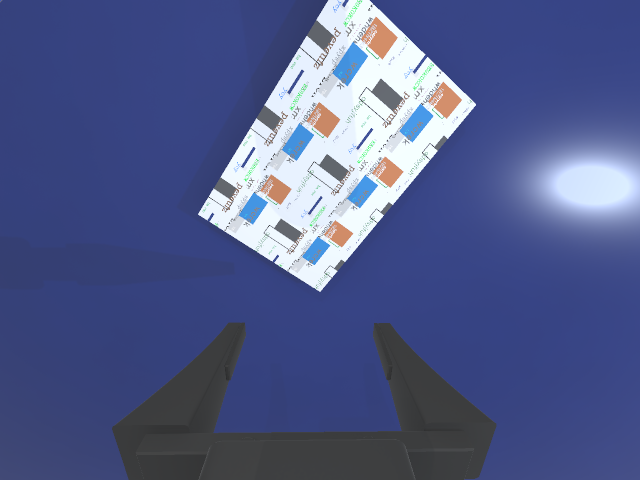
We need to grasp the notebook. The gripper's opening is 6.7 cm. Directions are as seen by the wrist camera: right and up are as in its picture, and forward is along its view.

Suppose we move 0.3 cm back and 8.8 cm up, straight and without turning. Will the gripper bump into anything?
No.

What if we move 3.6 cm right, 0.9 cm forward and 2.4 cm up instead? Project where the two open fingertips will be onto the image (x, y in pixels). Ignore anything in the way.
[314, 280] and [433, 281]

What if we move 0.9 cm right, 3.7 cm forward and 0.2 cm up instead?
[274, 306] and [375, 307]
